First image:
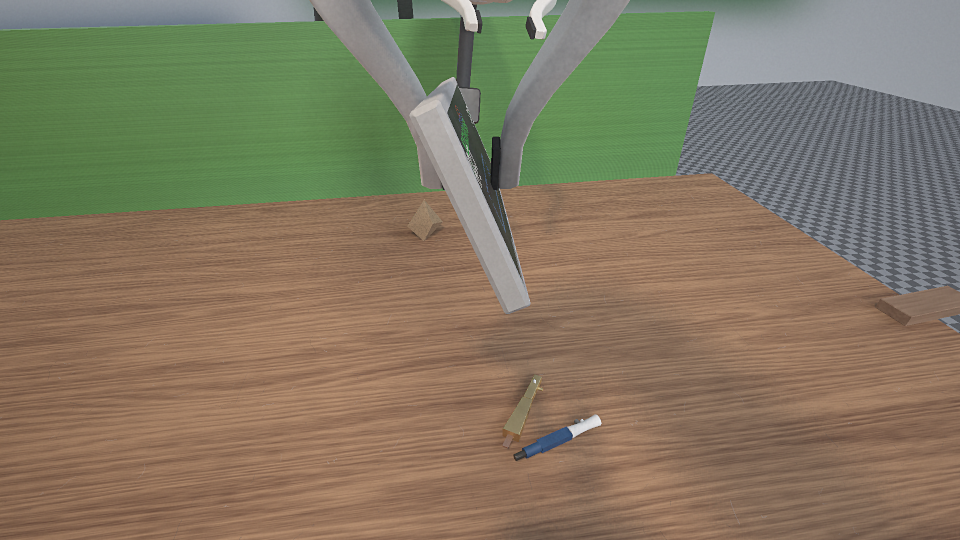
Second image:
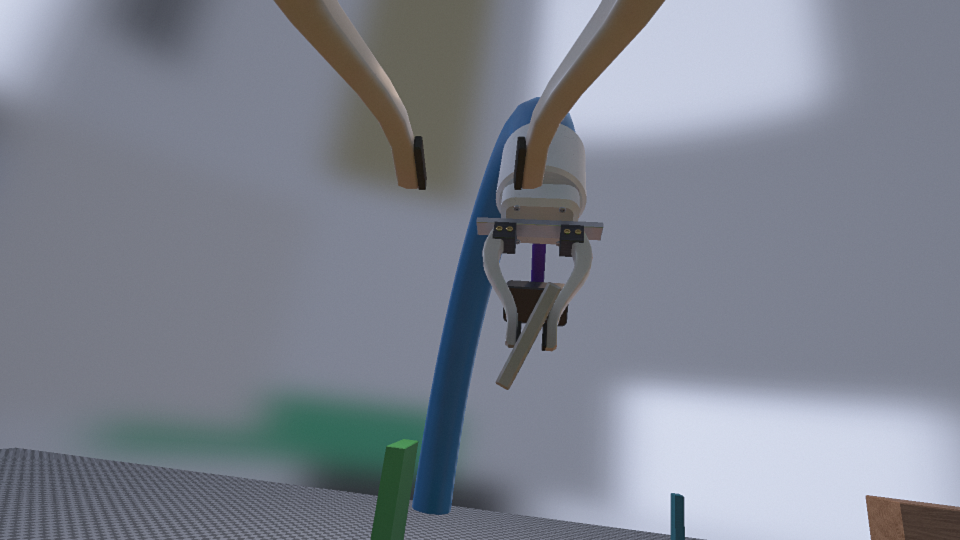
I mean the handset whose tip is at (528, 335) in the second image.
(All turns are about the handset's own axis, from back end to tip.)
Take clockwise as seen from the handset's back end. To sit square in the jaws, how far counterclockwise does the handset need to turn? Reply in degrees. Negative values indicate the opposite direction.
-24
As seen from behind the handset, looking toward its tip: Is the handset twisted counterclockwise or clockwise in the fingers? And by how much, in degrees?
counterclockwise, 24 degrees
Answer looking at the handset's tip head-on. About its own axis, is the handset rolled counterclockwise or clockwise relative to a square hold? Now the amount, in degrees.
clockwise, 24 degrees
